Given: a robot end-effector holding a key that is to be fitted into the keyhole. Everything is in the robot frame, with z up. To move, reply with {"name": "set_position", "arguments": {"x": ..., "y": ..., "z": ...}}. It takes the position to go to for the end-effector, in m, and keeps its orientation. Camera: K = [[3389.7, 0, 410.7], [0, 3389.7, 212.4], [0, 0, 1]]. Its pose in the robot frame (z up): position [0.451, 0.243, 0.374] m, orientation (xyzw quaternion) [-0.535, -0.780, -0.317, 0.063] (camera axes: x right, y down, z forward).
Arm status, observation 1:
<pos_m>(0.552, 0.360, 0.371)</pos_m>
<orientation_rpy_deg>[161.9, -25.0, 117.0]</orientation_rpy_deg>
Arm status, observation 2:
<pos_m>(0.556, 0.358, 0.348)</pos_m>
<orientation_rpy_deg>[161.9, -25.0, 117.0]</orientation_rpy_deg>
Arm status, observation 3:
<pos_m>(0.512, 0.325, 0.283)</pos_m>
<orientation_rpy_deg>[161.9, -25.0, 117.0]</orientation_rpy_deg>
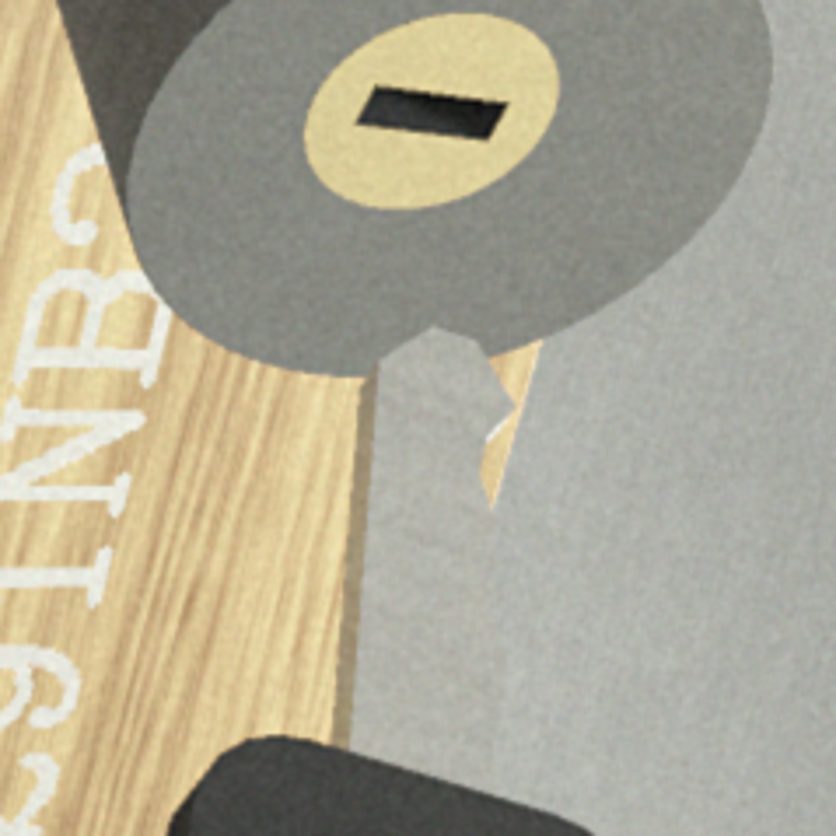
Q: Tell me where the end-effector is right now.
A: (0.512, 0.325, 0.283)

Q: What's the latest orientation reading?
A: [161.9, -25.0, 117.0]

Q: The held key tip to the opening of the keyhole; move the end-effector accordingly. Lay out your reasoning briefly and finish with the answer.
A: Now at (0.512, 0.325, 0.283)
Move by (-0.006, 0.005, -0.016)
x: 0.512 - 0.006 = 0.506
y: 0.325 + 0.005 = 0.330
z: 0.283 - 0.016 = 0.267
So: {"name": "set_position", "arguments": {"x": 0.506, "y": 0.330, "z": 0.267}}
